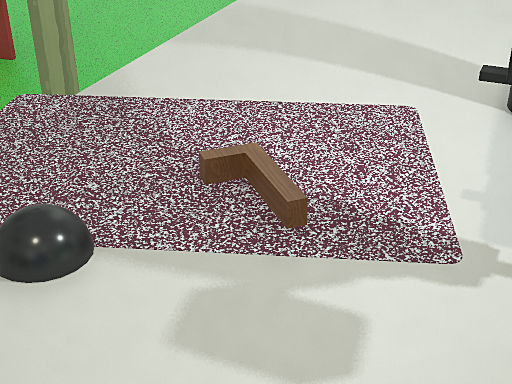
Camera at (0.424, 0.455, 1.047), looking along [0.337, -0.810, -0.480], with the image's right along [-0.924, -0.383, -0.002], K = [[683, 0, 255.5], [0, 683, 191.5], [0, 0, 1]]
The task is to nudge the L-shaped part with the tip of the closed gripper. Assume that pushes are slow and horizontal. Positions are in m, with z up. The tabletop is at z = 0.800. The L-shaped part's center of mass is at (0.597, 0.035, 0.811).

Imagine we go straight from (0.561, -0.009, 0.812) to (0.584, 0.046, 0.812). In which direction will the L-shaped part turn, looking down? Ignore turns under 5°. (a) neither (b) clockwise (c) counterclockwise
b
